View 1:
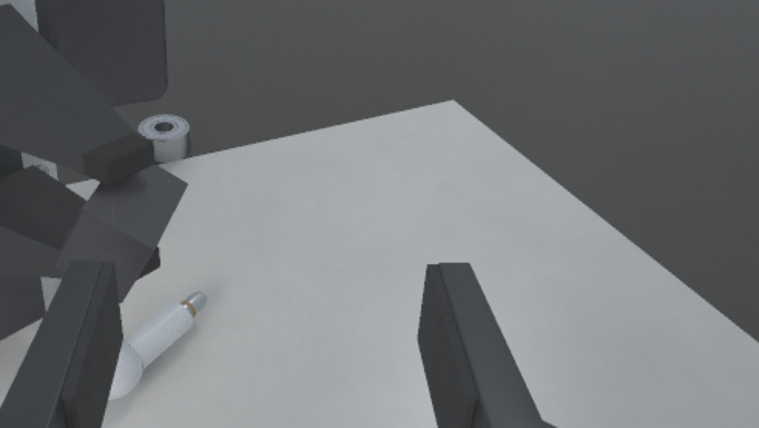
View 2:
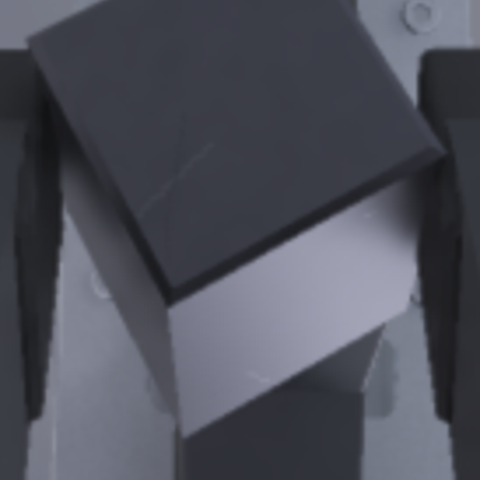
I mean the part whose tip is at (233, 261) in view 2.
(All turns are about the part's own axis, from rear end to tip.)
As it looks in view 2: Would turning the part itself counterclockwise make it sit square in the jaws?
No
